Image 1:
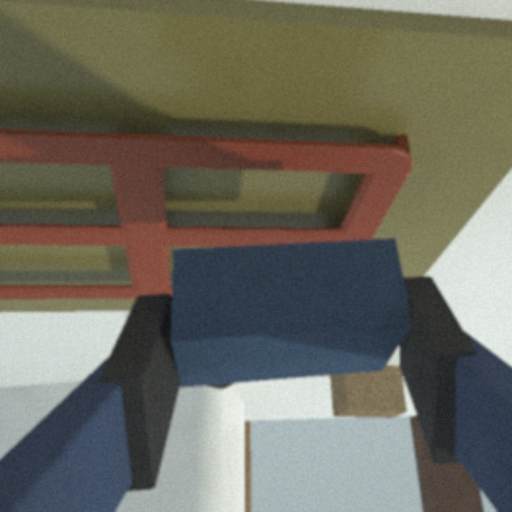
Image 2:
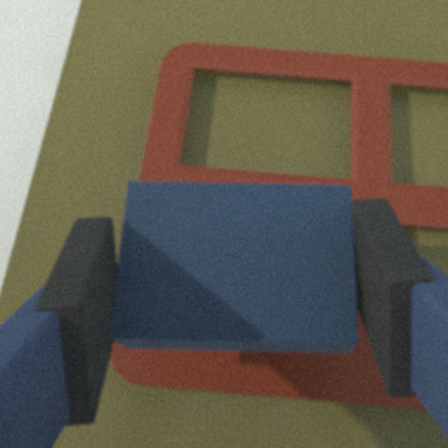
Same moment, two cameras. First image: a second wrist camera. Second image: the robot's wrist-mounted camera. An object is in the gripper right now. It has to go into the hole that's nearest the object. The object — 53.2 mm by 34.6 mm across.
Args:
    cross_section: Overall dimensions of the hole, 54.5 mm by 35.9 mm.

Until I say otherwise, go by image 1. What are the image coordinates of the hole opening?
[261, 205]
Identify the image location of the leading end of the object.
[282, 273]
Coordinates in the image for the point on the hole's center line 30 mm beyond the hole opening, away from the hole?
[263, 306]
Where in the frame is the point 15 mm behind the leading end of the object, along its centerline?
[287, 330]
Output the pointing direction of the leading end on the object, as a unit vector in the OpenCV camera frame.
[-0.11, -0.80, 0.59]
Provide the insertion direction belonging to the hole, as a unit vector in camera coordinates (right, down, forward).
[-0.07, -0.83, 0.56]
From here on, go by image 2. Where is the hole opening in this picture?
[257, 272]
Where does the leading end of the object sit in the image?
[240, 276]
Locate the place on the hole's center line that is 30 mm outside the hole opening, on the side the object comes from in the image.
[260, 242]
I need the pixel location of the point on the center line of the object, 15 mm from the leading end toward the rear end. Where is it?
[237, 263]
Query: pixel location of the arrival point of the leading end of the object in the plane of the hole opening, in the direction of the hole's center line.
[240, 296]
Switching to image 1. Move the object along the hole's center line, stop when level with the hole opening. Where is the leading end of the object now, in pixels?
[279, 193]
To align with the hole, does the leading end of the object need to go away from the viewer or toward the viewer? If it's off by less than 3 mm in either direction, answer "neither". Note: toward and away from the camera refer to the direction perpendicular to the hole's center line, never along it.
Away
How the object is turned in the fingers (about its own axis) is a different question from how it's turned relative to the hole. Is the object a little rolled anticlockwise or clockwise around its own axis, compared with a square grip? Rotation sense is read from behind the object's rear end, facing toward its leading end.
Clockwise
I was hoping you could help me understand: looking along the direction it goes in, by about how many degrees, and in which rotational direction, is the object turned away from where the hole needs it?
3° counterclockwise
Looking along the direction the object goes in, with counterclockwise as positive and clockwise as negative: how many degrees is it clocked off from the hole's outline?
3°
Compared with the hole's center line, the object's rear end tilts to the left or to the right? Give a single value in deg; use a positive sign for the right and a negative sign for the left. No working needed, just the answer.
+2
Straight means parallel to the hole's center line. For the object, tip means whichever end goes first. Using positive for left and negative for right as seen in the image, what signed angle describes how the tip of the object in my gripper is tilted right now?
2°
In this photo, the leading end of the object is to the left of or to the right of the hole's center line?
Right
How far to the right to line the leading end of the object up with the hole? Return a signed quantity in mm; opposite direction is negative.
-5.3
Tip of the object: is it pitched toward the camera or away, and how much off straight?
Away, 3°
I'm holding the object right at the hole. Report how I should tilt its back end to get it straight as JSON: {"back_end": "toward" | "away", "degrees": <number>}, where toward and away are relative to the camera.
{"back_end": "away", "degrees": 3}
